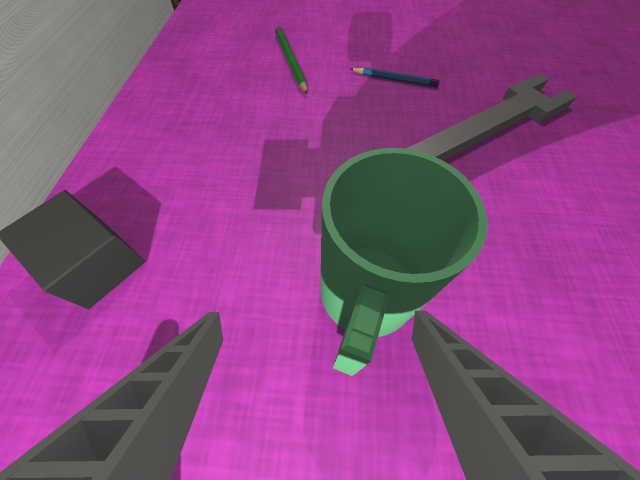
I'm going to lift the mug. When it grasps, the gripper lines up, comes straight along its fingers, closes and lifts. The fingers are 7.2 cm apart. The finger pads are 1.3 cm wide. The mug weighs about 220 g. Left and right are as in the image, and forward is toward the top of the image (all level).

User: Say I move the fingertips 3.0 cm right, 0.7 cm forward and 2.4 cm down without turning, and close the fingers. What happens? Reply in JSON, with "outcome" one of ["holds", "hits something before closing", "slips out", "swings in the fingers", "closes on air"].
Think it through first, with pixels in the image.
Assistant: Open fingertips: [304, 323] and [460, 322]
Their height above the table: 7.1 cm
Way in: clear.
The fingers overlap it by 2.6 cm from their tips.
Width at the pads: 1.4 cm
Once gripped, the pads press on it head-on.
Weight: about 220 g
Center of mass: [375, 271]
The pads can hold that.
Answer: {"outcome": "holds"}
